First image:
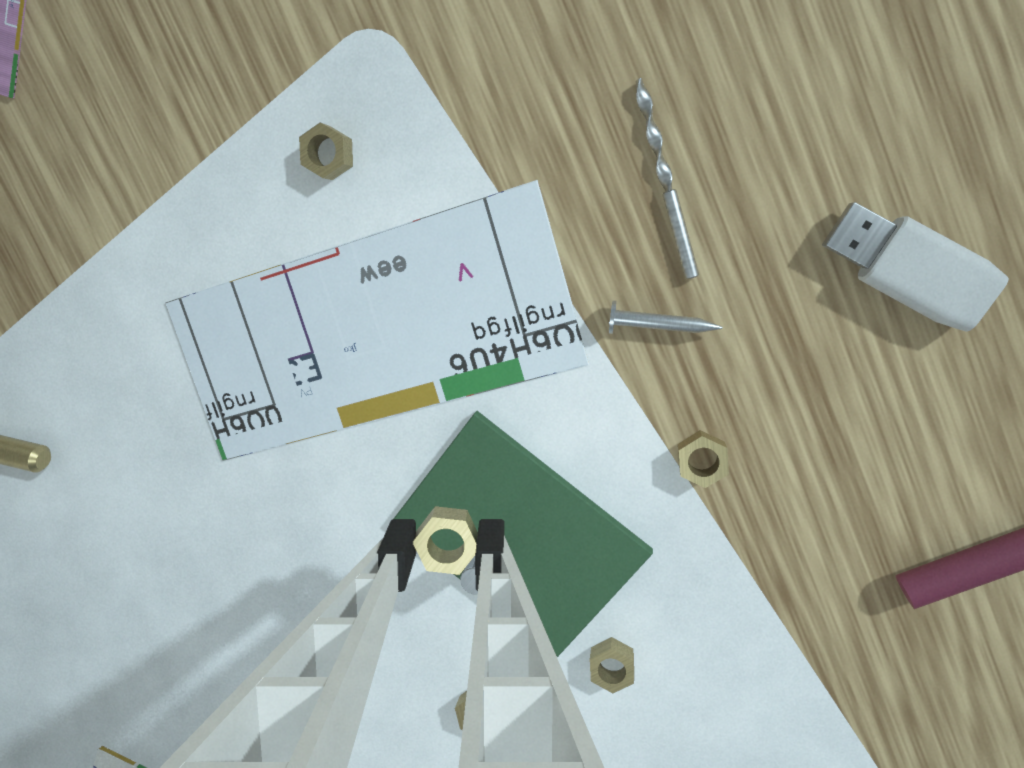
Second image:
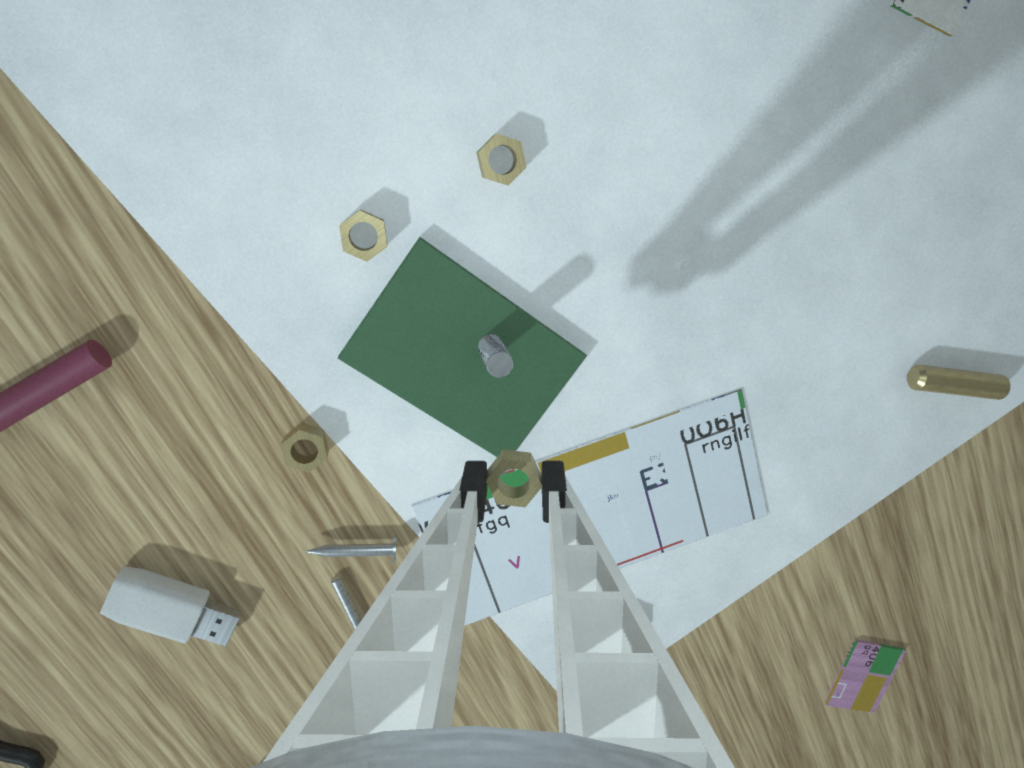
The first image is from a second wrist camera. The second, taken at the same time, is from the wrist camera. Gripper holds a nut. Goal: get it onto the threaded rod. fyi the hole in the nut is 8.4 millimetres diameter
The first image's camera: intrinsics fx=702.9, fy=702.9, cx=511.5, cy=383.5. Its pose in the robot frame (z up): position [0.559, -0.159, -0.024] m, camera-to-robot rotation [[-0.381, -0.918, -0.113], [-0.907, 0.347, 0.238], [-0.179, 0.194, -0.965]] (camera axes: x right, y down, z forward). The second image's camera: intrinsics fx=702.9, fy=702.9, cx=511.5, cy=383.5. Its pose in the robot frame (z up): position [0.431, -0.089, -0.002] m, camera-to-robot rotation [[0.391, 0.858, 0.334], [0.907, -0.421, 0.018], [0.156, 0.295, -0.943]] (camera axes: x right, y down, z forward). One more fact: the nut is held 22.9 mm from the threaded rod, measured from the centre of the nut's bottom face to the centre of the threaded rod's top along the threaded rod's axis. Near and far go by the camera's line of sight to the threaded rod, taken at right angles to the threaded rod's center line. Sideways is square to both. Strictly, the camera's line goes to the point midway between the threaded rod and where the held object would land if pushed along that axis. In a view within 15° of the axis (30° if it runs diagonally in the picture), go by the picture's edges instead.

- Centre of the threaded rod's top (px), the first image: (473, 581)
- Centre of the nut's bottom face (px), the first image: (448, 533)
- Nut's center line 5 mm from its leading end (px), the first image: (446, 542)
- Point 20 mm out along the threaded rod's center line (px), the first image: (454, 620)
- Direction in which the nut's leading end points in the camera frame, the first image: [0.00, -0.20, 0.98]
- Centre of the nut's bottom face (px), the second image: (514, 472)
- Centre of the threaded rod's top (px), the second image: (500, 364)
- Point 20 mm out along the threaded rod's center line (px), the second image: (510, 385)
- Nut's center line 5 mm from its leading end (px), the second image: (514, 480)
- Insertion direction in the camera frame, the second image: [-0.16, -0.30, 0.94]
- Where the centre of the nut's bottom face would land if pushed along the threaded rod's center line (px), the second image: (502, 440)
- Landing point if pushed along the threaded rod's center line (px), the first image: (471, 498)

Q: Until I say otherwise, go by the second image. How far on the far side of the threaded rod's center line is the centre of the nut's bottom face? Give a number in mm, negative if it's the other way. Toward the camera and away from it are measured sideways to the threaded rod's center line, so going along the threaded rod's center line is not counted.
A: +21.9

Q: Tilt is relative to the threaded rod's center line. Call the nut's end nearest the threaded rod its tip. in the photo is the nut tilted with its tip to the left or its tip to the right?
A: right

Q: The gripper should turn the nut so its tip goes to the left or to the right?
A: So the tip goes to the left.

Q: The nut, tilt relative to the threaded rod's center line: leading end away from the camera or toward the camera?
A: Away

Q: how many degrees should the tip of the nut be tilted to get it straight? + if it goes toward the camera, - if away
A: +4°
